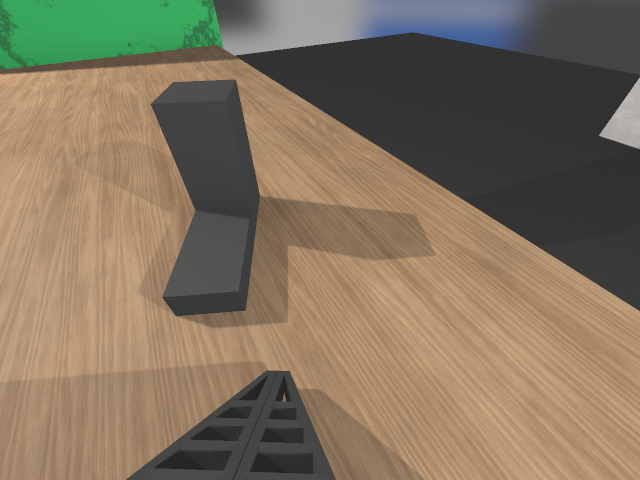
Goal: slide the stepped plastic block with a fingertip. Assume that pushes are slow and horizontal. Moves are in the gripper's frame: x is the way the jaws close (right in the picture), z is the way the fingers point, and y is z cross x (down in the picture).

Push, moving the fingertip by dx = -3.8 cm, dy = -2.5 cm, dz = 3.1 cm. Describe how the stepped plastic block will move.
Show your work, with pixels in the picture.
The push goes from (278, 378) to (211, 289).
In the picture, it goes mostly up.
The center of mass is at (218, 185). Projected to the push's height, it's at (228, 217).
The push's line passes left of the center of mass.
Pushing up, left of the center of mass, turns it clockwise.
Answer: It slides, and turns clockwise by about 5° (seen from above).

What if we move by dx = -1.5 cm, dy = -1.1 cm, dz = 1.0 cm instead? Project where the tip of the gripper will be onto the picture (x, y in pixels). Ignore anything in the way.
(247, 336)
